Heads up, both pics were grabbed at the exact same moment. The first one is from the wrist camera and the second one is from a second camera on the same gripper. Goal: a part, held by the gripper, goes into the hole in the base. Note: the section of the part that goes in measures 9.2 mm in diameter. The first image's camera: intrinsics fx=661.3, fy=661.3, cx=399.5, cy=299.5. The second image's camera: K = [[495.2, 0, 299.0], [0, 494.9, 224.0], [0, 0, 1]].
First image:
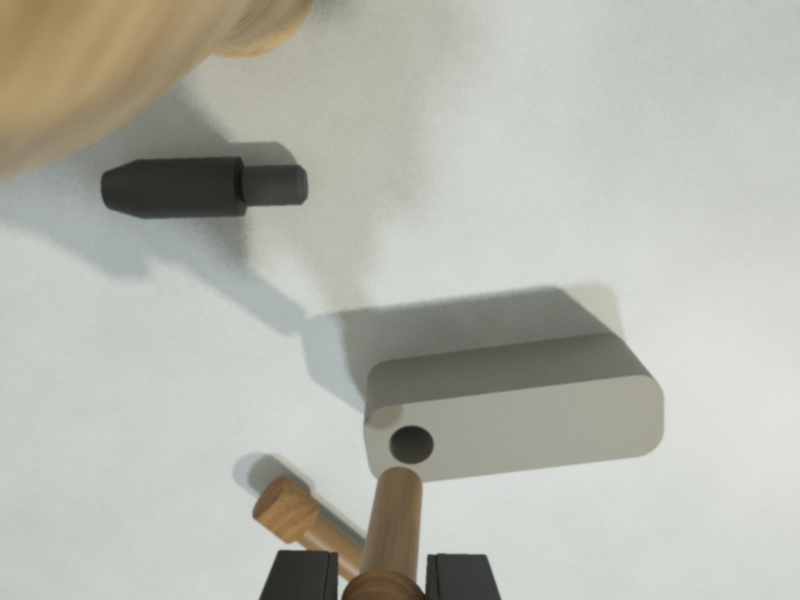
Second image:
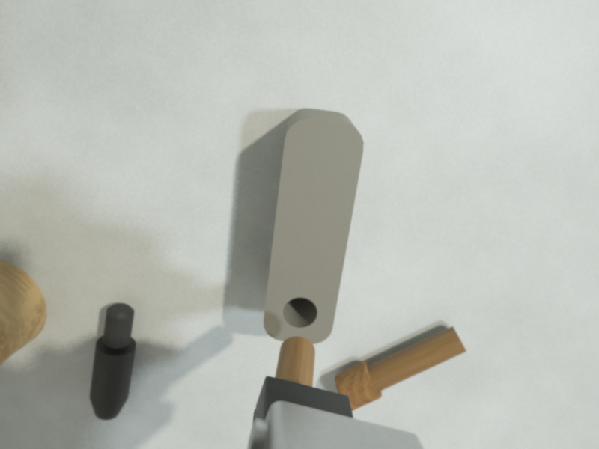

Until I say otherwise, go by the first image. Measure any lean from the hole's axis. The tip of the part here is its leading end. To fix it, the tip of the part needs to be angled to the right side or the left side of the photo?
It needs to be angled to the left side.

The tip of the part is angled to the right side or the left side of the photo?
It is angled to the right side.

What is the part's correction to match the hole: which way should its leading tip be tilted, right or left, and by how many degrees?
Left, 4 degrees

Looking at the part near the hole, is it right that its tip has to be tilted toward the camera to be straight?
Yes

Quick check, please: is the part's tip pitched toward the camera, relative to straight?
No

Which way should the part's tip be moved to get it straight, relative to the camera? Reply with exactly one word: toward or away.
toward

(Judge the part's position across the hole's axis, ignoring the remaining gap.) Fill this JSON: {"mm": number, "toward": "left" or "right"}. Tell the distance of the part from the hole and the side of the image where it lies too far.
{"mm": 2.6, "toward": "left"}

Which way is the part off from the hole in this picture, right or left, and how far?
Left, 2.6 mm
